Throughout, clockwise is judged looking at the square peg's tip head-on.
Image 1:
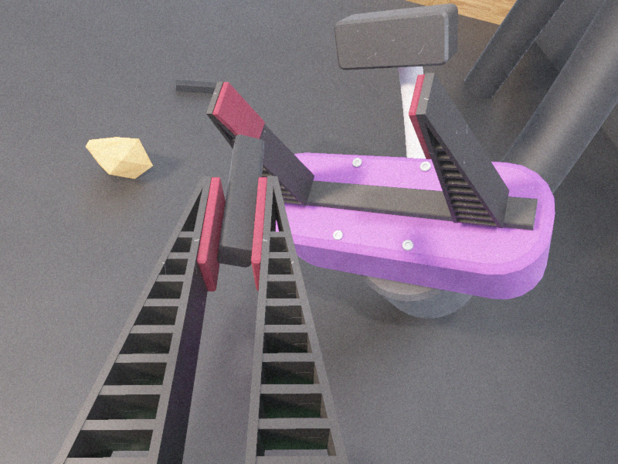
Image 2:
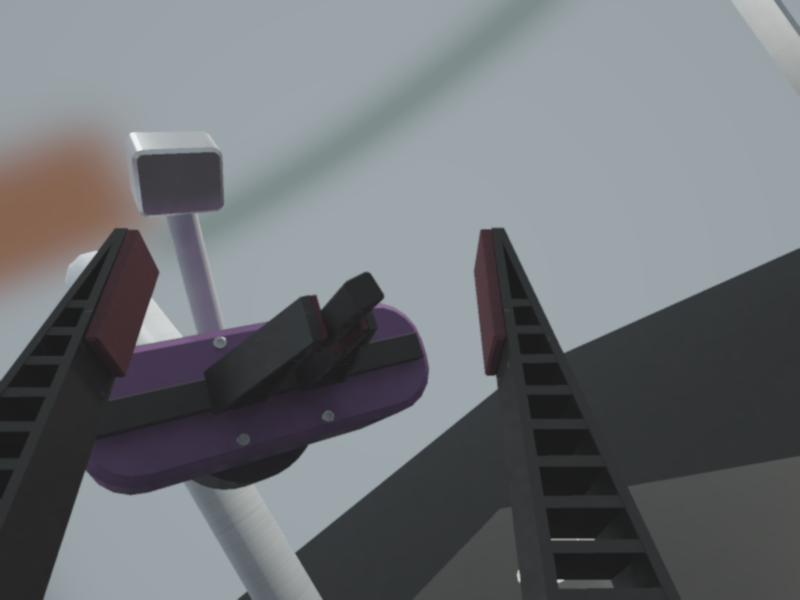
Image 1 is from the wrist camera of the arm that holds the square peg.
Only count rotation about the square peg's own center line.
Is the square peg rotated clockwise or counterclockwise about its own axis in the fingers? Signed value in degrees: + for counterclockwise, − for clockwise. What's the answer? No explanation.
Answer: 17
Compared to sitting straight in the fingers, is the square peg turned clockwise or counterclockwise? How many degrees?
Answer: counterclockwise, 17°
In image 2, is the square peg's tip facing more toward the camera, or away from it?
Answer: toward
